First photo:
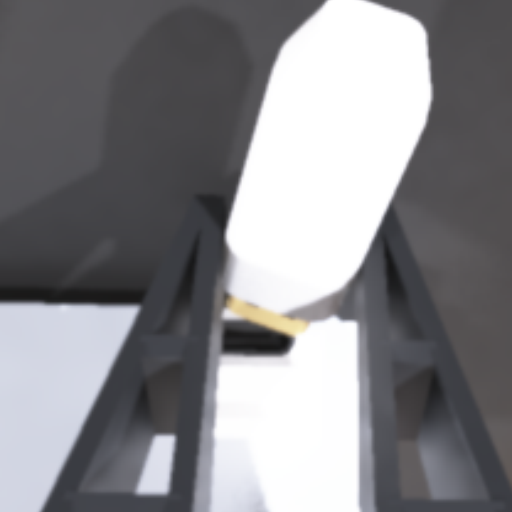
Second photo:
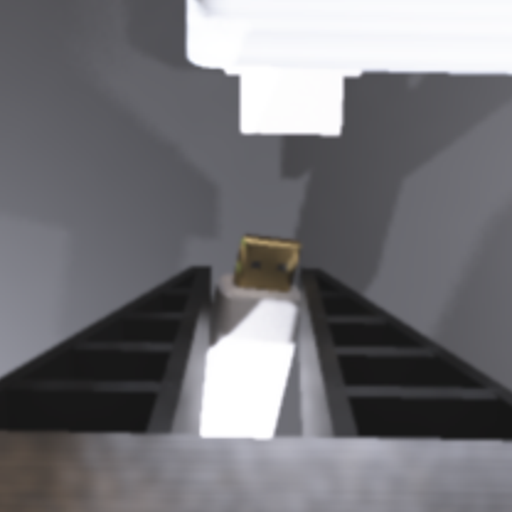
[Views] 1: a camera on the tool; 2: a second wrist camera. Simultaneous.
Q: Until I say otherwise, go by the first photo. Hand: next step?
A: Swing the held USB connector's rear end 10.8 degrees to the left, pivoting on its tip. Twist it 14.1 degrees anticlockwise, as seen from its rear end. Move the held USB connector 0.0018 m to the left and 0.0055 m further from the camera. Then push it straight in.
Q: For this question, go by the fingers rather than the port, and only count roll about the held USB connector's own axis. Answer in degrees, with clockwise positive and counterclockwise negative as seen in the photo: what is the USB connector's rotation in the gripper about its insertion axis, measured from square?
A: +14.1°
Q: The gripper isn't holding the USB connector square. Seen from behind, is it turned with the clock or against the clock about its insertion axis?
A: It's turned with the clock.
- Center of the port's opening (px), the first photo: (250, 337)
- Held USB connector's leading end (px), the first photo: (267, 315)
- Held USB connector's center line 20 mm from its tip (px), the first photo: (312, 193)
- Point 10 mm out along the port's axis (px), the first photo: (249, 288)
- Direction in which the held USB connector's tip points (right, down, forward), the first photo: [-0.22, 0.70, 0.69]
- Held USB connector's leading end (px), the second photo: (272, 239)
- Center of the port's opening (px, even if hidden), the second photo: (290, 126)
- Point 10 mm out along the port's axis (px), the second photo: (288, 198)
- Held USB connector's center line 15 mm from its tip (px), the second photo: (249, 340)
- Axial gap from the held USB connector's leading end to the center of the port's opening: 0.0141 m
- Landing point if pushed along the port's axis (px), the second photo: (275, 136)
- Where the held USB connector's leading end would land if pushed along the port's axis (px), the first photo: (267, 384)
